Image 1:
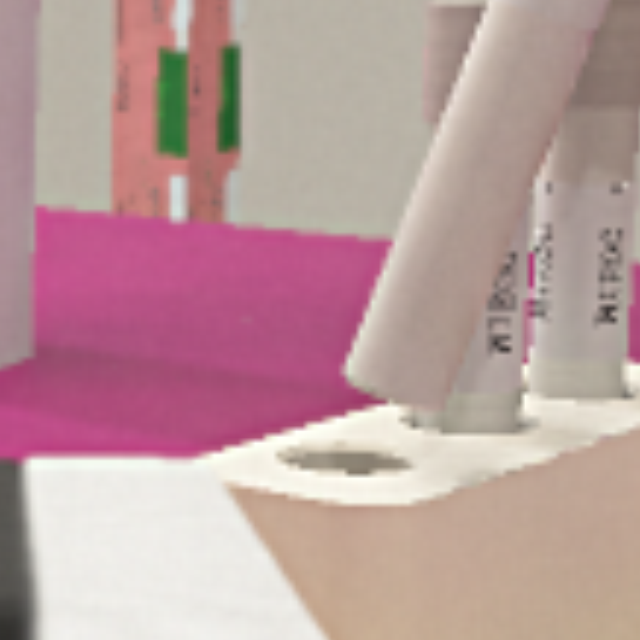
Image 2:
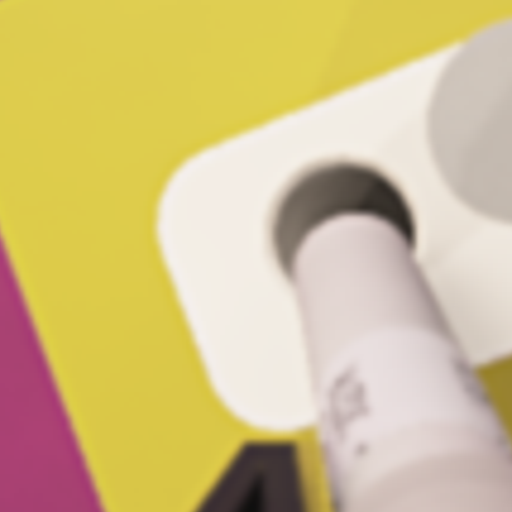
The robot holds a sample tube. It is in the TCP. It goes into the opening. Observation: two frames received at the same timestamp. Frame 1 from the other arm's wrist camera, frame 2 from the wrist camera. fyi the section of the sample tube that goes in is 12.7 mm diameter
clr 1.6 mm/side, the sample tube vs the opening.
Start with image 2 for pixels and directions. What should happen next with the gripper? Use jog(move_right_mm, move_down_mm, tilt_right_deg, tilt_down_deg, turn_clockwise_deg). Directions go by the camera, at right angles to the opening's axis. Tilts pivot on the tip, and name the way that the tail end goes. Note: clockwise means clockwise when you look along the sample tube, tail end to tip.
jog(-3.2, -3.4, -17, -9, 0)
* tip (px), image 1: (391, 396)
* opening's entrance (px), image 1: (349, 457)
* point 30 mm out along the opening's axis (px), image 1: (358, 210)
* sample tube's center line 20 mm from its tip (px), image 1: (453, 239)
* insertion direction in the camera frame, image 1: [0.01, 0.97, 0.23]
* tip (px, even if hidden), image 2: (354, 273)
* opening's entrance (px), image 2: (341, 237)
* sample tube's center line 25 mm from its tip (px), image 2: (374, 334)
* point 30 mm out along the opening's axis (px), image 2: (267, 248)
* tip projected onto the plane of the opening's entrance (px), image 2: (370, 269)
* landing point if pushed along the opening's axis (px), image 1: (388, 460)
